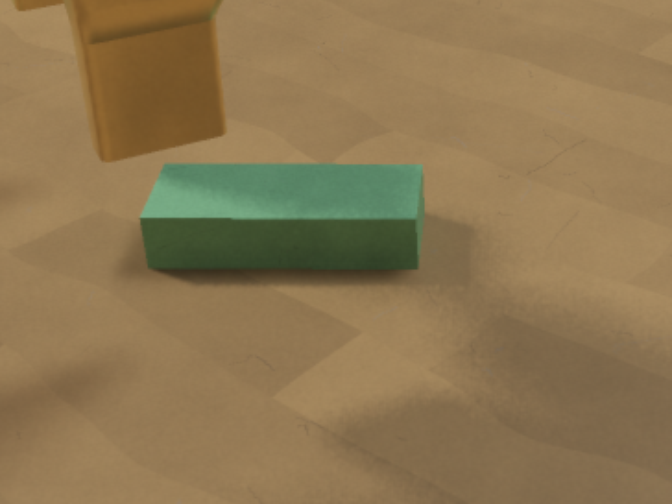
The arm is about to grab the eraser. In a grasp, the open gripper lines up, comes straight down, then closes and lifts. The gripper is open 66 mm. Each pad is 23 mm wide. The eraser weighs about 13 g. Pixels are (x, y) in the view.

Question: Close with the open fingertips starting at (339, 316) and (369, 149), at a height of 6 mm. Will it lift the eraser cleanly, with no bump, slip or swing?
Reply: Yes.
